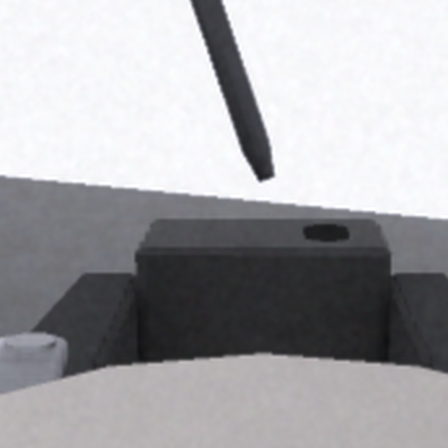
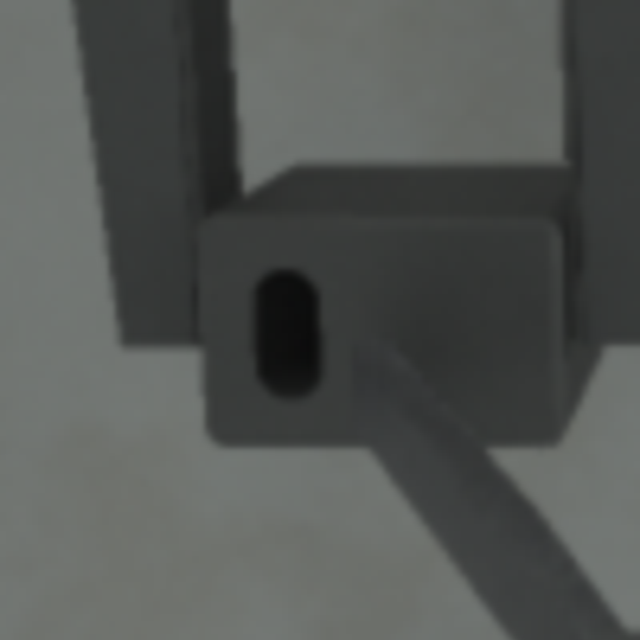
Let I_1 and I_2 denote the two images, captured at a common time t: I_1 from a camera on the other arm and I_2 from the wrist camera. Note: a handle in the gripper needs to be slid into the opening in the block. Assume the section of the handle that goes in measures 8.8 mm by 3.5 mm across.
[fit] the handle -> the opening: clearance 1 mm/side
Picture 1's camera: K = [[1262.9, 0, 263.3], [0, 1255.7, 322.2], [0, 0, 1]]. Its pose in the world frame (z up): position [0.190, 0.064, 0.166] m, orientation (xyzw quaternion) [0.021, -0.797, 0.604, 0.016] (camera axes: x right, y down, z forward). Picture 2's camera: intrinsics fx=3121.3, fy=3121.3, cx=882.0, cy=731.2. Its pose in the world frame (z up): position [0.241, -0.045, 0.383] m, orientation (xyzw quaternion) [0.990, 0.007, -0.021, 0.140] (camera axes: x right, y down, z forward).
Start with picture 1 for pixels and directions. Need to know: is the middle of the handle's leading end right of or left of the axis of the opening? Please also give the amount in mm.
7 mm left

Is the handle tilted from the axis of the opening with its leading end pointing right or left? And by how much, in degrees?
19° right

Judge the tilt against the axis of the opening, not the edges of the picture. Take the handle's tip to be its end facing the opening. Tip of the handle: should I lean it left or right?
Left.

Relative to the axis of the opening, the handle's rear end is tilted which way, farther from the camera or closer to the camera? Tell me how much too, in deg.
3° farther

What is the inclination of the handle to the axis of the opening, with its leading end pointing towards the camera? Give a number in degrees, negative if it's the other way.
+3

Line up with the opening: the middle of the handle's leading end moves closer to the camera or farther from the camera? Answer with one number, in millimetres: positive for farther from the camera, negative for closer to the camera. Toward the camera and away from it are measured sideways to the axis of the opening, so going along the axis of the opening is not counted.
-2
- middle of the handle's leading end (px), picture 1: [267, 178]
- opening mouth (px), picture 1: [326, 232]
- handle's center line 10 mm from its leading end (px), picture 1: [240, 99]
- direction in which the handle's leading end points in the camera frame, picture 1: [0.32, 0.93, 0.19]
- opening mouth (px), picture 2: [287, 334]
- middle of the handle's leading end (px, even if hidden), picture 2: [366, 378]
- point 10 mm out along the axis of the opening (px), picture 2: [264, 355]
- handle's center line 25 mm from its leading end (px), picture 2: [429, 457]
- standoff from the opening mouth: 6 mm
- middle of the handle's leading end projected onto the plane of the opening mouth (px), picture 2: [377, 365]
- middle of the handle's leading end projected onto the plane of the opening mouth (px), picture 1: [267, 228]
